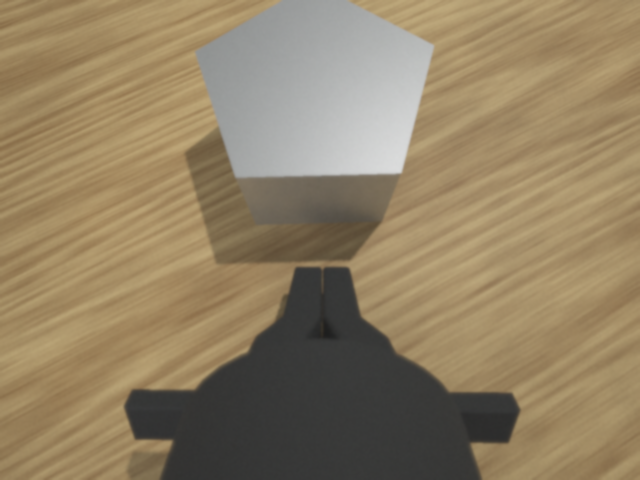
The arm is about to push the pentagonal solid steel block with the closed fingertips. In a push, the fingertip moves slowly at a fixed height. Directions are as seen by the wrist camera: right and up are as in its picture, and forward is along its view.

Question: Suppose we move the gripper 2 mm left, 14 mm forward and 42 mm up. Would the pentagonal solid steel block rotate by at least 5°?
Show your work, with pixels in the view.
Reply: The push goes from (322, 286) to (315, 175).
In the view, it goes mostly up.
The center of mass is at (316, 117). Projected to the push's height, it's at (316, 134).
The push's line passes through the center of mass.
Pushing up, through the center of mass, slides it with almost no turn.
Answer: No.
